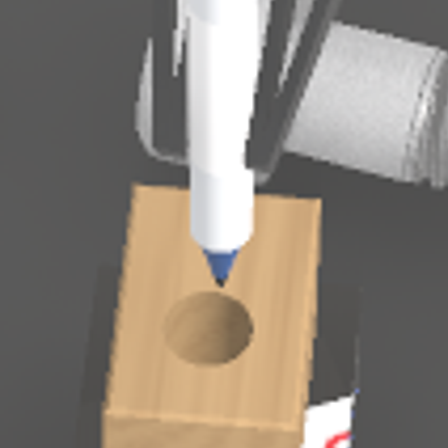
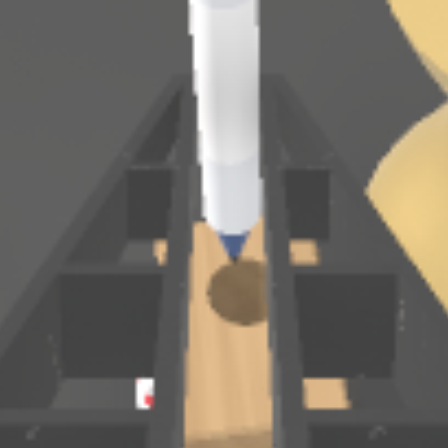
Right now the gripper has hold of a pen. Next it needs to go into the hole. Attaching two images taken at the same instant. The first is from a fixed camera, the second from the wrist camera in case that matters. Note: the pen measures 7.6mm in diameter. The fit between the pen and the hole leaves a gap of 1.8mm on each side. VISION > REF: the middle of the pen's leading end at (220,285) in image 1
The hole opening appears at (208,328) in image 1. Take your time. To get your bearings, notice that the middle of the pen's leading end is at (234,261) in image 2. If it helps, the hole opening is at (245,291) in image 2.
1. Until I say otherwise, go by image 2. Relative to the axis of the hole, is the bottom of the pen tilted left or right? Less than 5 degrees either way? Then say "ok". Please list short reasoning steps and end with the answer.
Bottom at (234,261)
50 mm back along its center line: (224,27)
If it were straight, that would be at (224,27)
The difference has a component of 0.6 px right
At about 8.74 px/mm, that's 0.6 / 8.74 = 0.1 mm
Its top leans asin(0.1 / 50) = 0° that way
Final answer: ok
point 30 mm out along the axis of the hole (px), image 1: (208,191)
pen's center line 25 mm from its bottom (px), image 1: (221,167)
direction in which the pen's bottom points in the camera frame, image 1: [0.03, 0.57, 0.82]
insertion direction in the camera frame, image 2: [0.03, 0.69, 0.73]
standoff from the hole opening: 9.3 mm
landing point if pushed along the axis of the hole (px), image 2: (236,295)
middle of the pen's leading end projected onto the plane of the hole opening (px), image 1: (220,326)
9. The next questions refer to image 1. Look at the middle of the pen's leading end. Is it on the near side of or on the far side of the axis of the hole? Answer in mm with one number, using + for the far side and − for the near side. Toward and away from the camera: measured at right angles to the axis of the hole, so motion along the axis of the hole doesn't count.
0.4
